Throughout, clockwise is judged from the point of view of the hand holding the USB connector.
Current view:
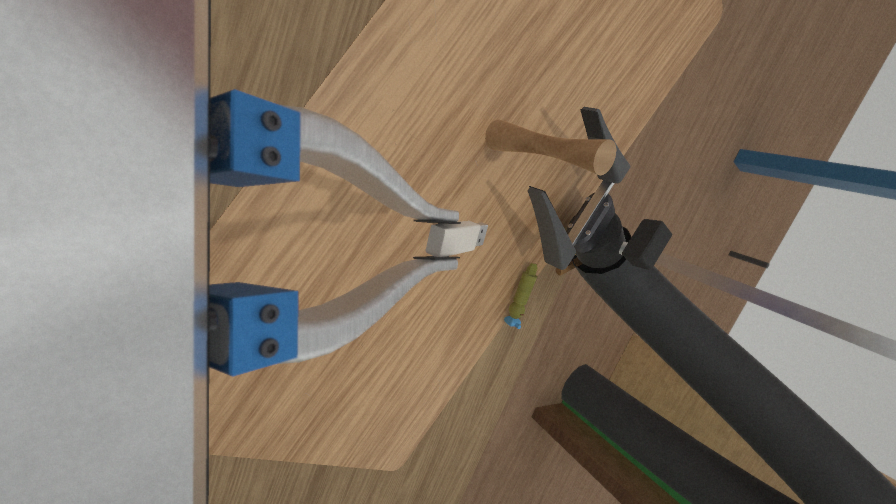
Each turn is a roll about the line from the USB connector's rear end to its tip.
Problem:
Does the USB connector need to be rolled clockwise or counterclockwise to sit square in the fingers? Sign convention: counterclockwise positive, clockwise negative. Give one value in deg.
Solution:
18.5
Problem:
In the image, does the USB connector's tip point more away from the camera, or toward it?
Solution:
Away
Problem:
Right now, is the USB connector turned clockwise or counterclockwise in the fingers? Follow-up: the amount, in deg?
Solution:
Clockwise, 18.5°
